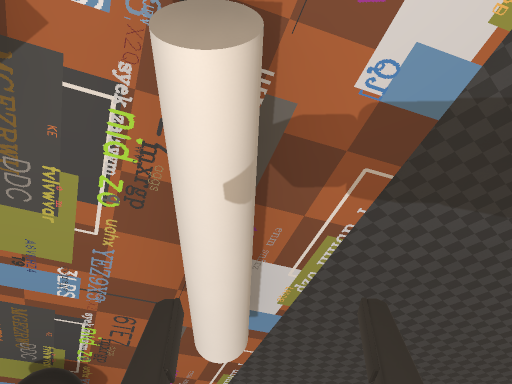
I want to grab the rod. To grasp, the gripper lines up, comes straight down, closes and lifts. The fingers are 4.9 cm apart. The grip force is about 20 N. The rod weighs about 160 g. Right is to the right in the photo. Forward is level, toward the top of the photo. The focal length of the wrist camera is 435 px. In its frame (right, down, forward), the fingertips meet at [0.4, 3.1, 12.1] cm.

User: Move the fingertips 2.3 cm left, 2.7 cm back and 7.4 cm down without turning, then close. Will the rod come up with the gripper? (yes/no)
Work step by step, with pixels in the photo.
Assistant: Open fingertips: [160, 187] and [270, 185]
Their height above the table: 0.6 cm
Way in: clear.
The fingers overlap it by 2.7 cm from their tips.
Width at the pads: 3.3 cm
Once gripped, the pads press on it head-on.
Weight: about 160 g
Center of mass: [216, 236], 2.2 cm horizontally from the middle of where it's gripped
The pads can hold that.
Answer: yes

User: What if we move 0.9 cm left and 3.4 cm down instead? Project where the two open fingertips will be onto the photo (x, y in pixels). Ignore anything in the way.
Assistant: [169, 213] and [316, 212]

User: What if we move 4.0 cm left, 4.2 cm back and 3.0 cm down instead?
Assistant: [105, 290] and [228, 290]

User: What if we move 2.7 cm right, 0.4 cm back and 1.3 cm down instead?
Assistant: [277, 273] and [439, 272]

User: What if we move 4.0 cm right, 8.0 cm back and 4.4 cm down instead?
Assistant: [297, 308] and [400, 308]
